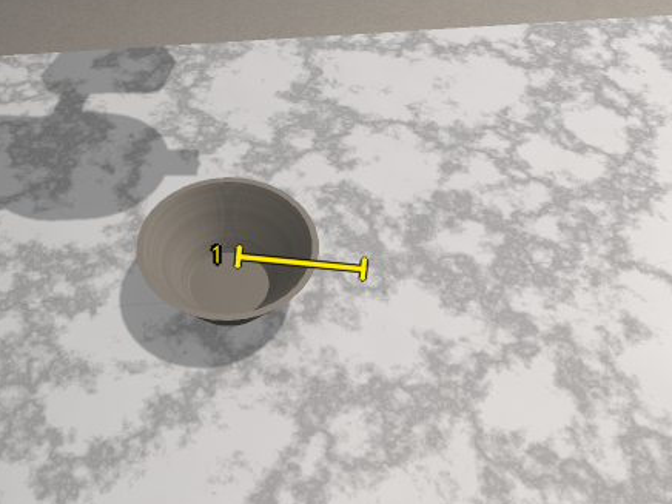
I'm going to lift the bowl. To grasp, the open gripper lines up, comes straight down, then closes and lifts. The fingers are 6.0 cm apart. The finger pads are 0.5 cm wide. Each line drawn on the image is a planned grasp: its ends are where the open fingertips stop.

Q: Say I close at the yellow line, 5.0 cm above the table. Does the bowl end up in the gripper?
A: No
